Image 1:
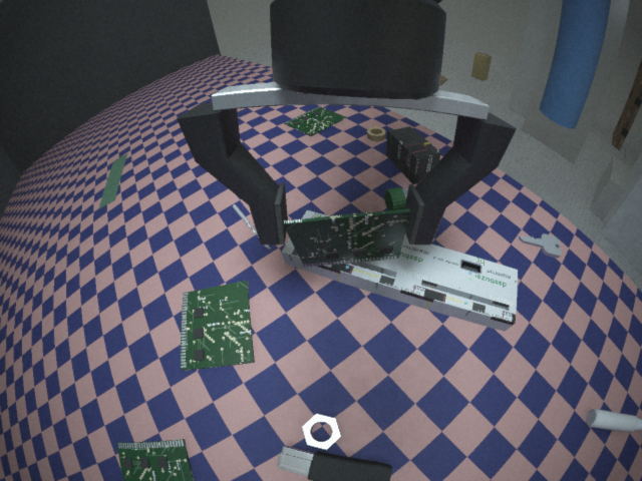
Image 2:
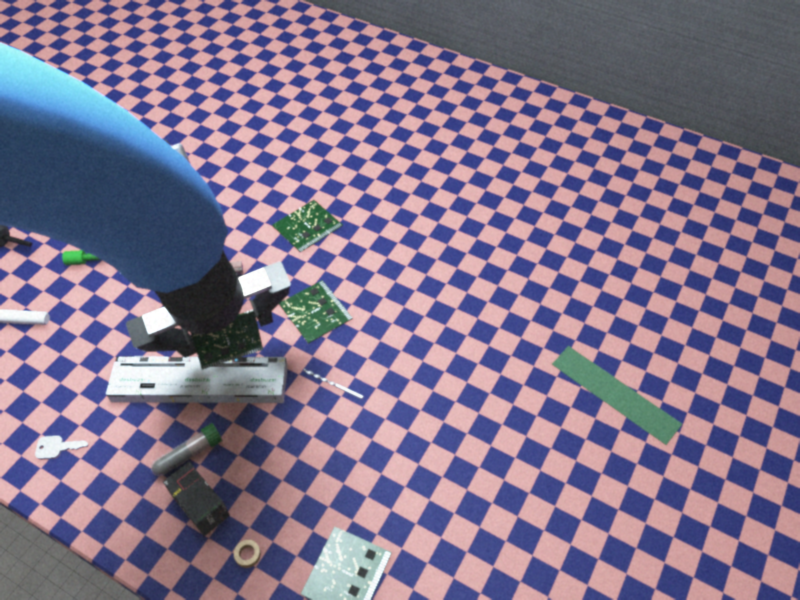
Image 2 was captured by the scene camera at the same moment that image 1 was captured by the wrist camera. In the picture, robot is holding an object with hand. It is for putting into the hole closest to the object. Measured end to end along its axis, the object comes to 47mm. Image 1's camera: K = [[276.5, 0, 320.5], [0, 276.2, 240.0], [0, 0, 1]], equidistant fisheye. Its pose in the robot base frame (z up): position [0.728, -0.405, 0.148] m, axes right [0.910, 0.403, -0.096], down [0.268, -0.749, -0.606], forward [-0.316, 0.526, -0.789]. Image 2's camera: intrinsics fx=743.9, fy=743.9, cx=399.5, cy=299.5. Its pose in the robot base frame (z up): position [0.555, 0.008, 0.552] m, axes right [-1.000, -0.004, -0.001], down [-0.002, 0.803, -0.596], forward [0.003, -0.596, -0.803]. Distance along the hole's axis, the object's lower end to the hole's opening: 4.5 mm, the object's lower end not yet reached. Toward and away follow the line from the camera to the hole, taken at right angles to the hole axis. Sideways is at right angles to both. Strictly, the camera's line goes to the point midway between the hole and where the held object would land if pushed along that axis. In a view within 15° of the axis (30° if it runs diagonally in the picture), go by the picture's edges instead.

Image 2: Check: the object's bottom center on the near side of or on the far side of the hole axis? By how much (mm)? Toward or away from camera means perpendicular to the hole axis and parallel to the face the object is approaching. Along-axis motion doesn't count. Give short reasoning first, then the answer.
Image 2: bottom at (232, 359), hole at (235, 365)
Image 1: bottom at (351, 261), hole at (350, 260)
Let g be the gap along the axis, d the offset away from image 2's camera, and s the offset to the right in image 2
s ≈ -0.5 mm
In image 2 it looks 5.4 mm out along the axis: 0.56 g + 0.83 d = 5.4
In image 1 it looks -0.4 mm out along the axis: 0.55 g - 0.84 d - 0.03 s = -0.4
Solving: g = 4.5 mm, d = 3.5 mm
Answer: 3.5 mm to the far side

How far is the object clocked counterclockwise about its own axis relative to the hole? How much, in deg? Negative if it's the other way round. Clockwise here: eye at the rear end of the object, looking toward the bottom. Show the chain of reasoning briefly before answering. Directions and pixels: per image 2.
Across its bottom, its midline runs from (202, 369) to (262, 349)
Matched to the hole, that would run from (202, 359) to (263, 358)
So it's rolled about 24° counterclockwise
Answer: +24

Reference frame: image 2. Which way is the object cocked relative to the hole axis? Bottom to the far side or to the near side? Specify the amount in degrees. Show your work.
If it were straight, the object would be seen about 34° from end-on
It's seen about 44° from end-on
Its rear end leans 44 - 34 = 10° to the far side, so its bottom points to the near side
Answer: 10 degrees to the near side
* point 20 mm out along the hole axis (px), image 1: (349, 239)
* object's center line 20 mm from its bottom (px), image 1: (349, 245)
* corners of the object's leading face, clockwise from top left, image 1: (305, 264), (397, 256), (397, 258), (305, 266)
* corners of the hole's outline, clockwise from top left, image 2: (203, 363), (268, 363), (267, 367), (202, 366)
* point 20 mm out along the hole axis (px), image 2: (231, 352)
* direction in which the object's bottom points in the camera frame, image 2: [0.03, 0.72, 0.69]
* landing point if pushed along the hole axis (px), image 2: (233, 362)
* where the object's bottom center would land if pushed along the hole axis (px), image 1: (351, 266)

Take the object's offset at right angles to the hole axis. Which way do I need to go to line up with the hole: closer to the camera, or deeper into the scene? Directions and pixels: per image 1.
Deeper into the scene.

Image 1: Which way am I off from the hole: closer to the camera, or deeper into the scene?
Closer to the camera.
